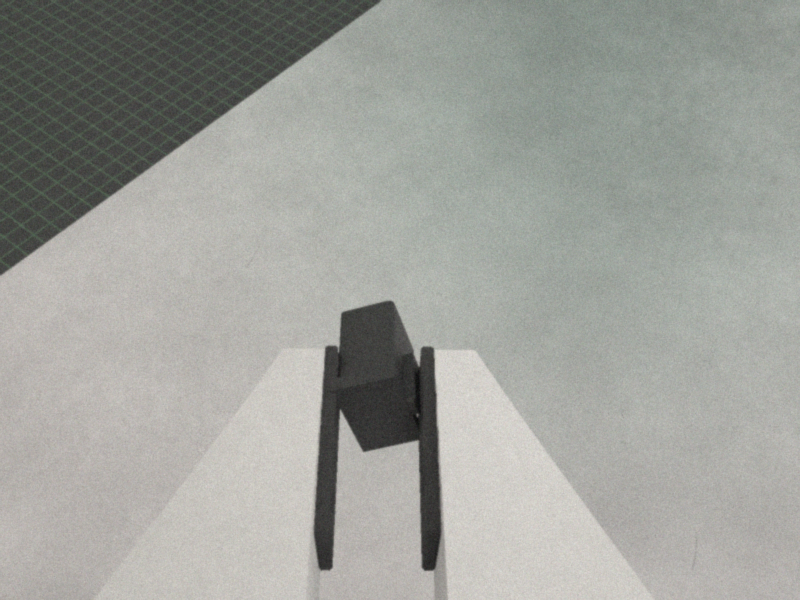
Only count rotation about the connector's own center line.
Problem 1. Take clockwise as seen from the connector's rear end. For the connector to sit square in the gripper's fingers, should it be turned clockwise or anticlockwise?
Clockwise
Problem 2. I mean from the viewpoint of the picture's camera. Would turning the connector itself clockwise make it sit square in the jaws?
Yes
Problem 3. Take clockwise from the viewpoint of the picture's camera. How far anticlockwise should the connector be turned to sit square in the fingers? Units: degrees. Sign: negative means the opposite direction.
-18
